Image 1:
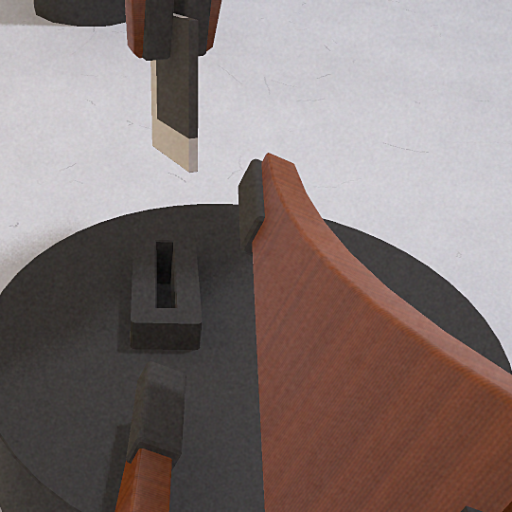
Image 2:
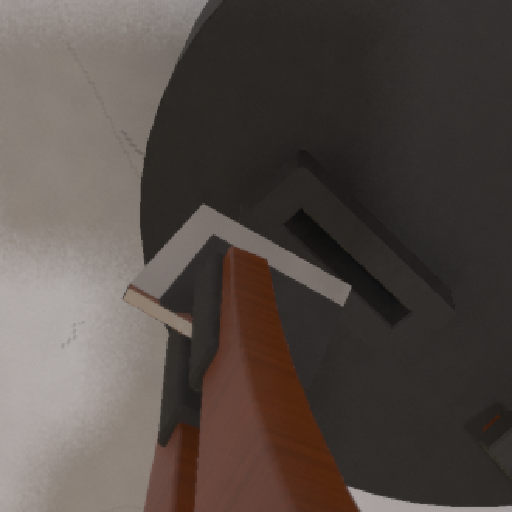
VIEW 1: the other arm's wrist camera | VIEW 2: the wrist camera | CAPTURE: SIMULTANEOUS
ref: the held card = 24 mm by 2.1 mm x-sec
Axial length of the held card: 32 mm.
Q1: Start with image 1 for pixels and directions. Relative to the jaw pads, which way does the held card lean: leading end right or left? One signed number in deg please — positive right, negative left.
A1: -2
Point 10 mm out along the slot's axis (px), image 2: (349,299)
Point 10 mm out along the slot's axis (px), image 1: (167,234)
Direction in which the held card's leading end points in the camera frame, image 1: [0.00, 0.92, 0.39]
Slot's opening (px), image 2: (348,269)
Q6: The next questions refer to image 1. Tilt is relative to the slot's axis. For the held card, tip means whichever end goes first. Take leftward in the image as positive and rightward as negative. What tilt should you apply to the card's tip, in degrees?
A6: 3°
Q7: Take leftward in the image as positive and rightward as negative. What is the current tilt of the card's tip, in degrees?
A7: -3°
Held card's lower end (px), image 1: (173,158)
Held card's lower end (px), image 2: (274,250)
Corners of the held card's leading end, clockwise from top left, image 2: (203,203), (351,285), (344,297), (197,215)
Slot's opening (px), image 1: (165,271)
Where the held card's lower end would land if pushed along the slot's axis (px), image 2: (279,194)
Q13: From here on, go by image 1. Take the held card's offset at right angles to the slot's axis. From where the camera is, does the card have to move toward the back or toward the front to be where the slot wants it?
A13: front
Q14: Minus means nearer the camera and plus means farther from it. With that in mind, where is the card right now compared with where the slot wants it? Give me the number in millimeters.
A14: +17 mm
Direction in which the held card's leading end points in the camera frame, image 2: [0.28, -0.35, 0.90]
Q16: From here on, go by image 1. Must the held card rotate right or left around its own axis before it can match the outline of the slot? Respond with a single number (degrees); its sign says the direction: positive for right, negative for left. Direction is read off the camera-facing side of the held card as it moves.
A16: -19
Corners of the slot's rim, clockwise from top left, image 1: (156,240), (173,241), (175,307), (156,306)
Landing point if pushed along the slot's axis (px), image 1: (170,231)
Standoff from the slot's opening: 20 mm
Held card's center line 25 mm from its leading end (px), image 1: (172,47)
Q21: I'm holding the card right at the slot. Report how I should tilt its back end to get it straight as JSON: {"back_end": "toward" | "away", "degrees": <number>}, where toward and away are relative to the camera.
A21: {"back_end": "toward", "degrees": 11}
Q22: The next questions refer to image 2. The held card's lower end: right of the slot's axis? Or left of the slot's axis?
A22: Left
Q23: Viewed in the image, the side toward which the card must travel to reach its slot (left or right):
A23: Right
